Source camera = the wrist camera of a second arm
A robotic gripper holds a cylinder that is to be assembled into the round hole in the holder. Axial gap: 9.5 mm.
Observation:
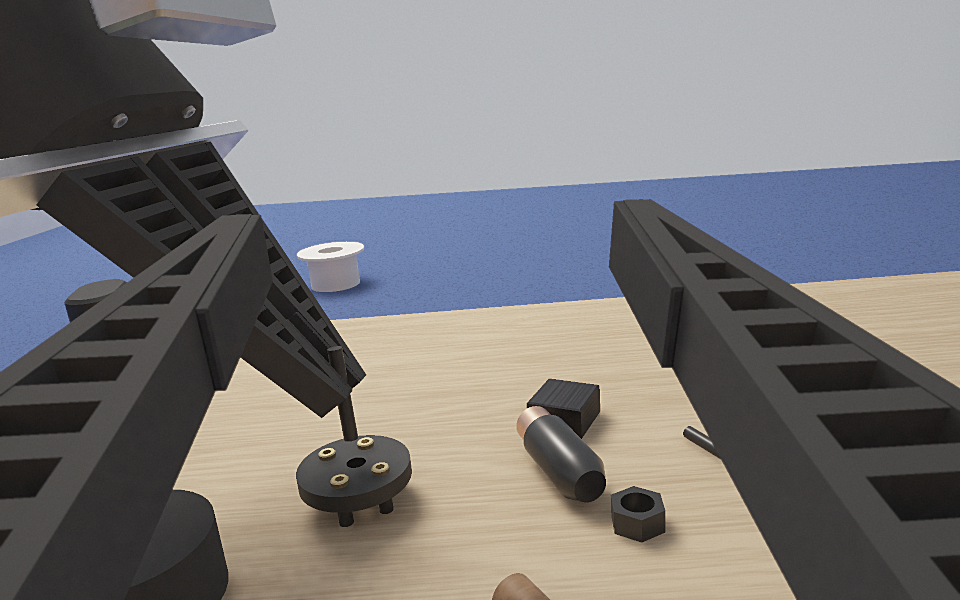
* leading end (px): (351, 438)
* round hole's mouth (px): (356, 462)
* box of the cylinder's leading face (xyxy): [344, 435, 358, 441]
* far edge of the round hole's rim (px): (355, 457)
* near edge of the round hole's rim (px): (356, 467)
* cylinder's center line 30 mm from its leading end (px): (336, 357)
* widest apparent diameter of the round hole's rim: 20 px
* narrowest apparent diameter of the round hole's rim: 10 px
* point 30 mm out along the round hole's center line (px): (344, 385)
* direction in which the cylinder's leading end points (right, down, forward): [0.13, 0.97, 0.21]
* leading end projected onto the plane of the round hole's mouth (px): (354, 462)
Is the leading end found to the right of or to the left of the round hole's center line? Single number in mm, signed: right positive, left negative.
-0.4
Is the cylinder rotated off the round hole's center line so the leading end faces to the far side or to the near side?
near side
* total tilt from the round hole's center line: 6°
